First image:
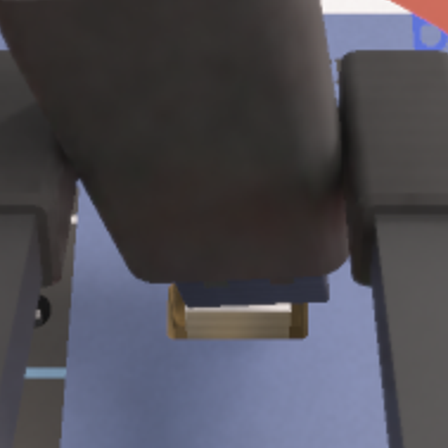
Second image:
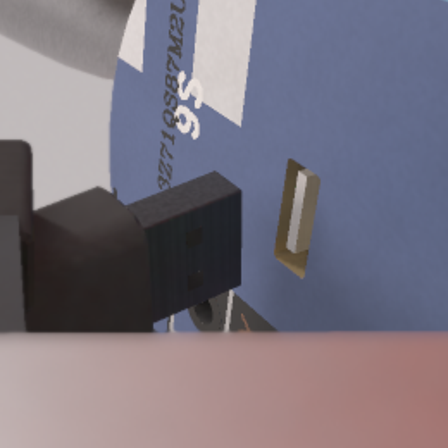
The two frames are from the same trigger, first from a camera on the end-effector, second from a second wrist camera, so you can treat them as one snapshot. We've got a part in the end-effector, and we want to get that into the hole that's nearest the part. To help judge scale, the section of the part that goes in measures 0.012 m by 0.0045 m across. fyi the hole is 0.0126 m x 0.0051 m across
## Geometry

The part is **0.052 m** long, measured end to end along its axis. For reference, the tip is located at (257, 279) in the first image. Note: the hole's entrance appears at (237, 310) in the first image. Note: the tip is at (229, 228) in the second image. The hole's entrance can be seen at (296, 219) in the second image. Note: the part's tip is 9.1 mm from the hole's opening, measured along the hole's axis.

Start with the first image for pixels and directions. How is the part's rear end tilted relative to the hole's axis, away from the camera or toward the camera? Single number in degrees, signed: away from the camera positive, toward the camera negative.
0
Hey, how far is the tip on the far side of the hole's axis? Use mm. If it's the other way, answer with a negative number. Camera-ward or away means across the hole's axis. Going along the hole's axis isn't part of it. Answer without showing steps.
-0.5
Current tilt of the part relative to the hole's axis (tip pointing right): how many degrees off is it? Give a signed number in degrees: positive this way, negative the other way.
7
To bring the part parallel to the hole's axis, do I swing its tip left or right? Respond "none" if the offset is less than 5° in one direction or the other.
left
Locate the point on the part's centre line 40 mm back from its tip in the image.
(175, 38)
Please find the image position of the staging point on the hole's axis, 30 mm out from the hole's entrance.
(235, 169)
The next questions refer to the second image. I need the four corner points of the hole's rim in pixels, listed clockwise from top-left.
(288, 156), (321, 177), (303, 280), (273, 256)
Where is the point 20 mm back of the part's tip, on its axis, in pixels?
(54, 300)
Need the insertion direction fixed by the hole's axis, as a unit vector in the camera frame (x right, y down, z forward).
[0.90, -0.23, 0.37]
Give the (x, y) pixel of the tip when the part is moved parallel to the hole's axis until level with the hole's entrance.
(301, 207)
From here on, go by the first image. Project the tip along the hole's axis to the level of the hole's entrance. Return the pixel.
(256, 315)
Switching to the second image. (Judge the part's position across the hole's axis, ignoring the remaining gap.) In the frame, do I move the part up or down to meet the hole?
down
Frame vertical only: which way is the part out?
Toward the top
